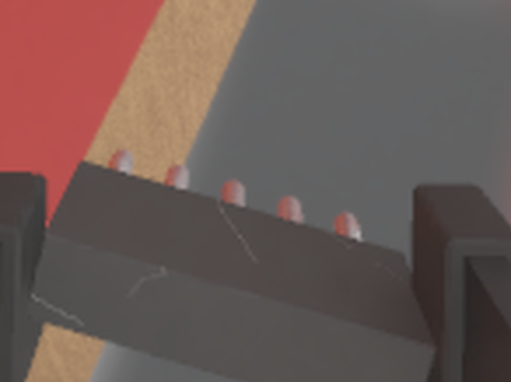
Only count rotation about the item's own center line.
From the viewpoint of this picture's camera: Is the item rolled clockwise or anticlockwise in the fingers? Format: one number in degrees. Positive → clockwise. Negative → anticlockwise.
14
